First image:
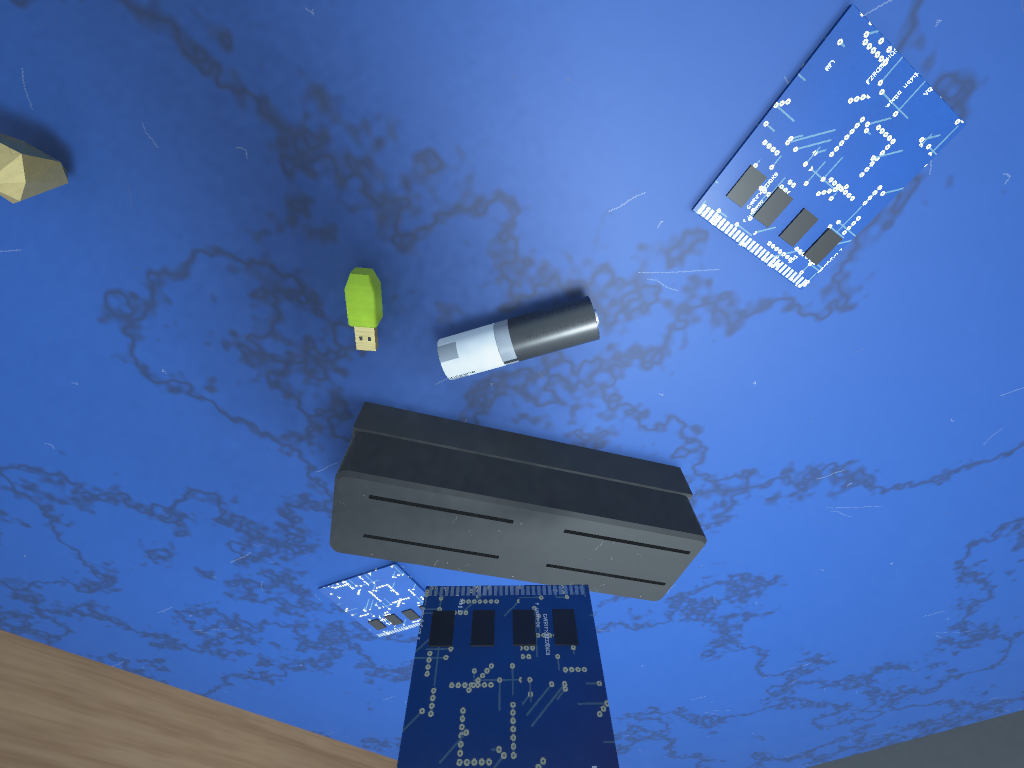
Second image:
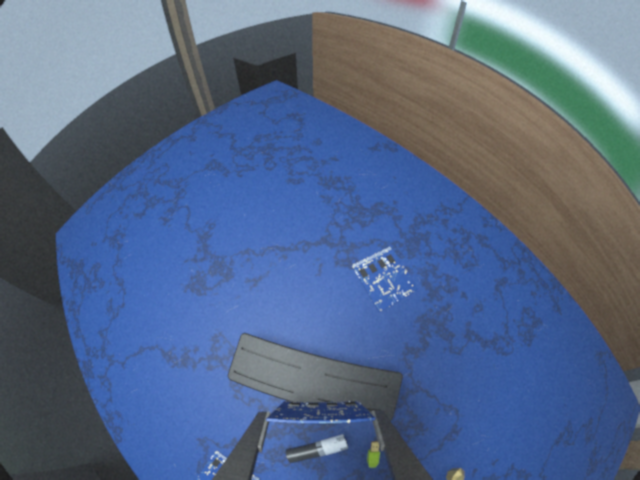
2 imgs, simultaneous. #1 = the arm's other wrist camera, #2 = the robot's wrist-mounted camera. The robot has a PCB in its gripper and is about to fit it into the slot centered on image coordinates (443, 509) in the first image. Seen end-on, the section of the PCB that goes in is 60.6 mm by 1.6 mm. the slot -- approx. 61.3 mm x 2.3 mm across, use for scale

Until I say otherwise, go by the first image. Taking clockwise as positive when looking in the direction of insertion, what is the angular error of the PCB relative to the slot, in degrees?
-15°

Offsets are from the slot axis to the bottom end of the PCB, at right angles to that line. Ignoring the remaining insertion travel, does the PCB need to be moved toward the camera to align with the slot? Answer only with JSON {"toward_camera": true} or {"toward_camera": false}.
{"toward_camera": true}

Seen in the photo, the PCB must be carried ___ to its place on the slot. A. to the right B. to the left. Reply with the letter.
B

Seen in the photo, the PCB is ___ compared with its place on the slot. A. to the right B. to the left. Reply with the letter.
A

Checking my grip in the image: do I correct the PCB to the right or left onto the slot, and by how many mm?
Left, 27.4 mm
